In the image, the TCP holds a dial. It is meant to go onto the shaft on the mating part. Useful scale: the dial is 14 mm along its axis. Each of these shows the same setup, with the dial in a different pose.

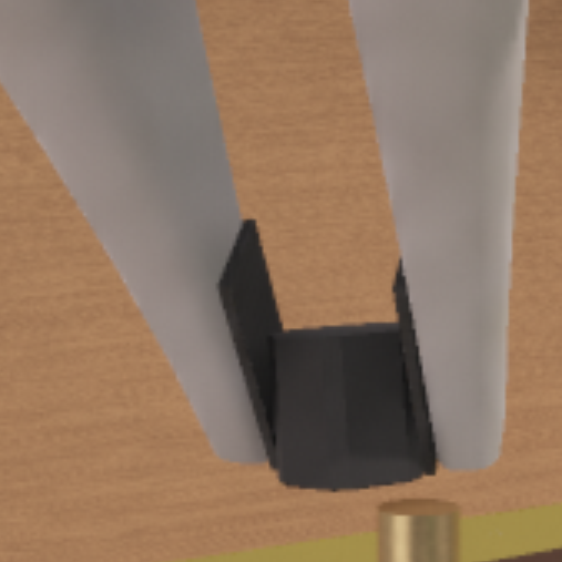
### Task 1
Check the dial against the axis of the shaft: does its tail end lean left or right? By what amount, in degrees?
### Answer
Left, 4°
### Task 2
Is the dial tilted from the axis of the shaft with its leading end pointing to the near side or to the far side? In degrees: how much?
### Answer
0°
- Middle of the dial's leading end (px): [355, 475]

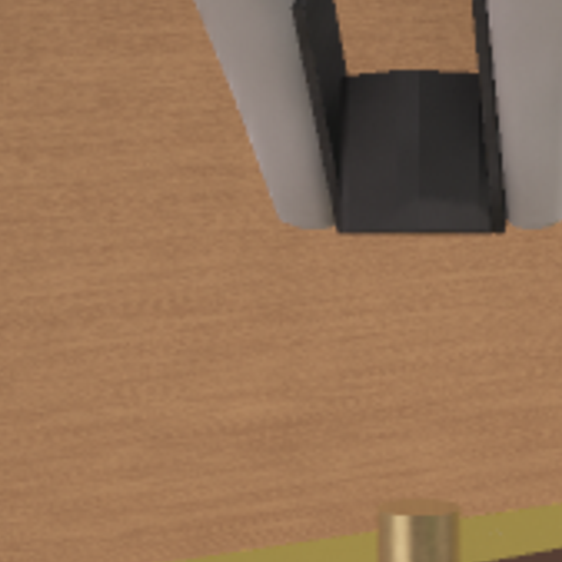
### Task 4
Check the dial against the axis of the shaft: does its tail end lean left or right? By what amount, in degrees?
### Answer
0°
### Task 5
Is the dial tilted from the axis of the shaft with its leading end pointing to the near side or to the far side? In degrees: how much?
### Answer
0°
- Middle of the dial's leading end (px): [419, 234]

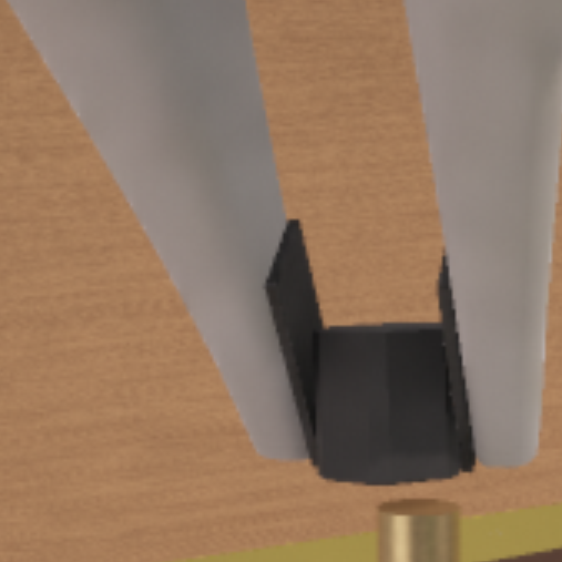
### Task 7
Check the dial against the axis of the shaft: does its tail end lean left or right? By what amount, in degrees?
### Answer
Left, 2°
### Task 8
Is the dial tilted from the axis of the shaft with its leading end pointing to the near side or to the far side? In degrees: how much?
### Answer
0°
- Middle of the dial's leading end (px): [393, 471]

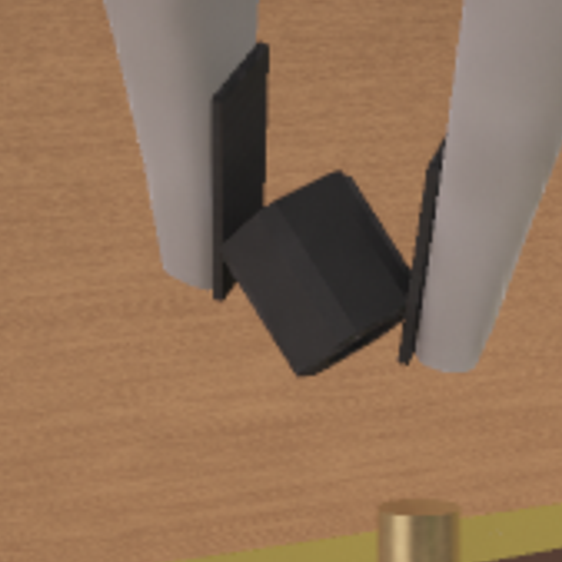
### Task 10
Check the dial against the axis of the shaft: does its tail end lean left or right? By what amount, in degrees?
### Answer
Left, 32°
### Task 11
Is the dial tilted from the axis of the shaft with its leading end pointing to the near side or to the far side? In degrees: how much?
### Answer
Near side, 10°
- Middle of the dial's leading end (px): [365, 339]

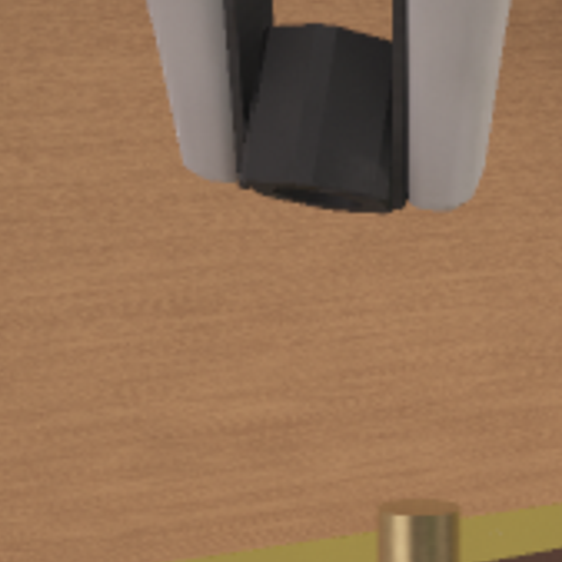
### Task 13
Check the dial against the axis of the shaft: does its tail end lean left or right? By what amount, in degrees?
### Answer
Right, 9°
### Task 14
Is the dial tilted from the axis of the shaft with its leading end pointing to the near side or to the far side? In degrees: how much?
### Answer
Near side, 6°
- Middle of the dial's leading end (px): [317, 198]
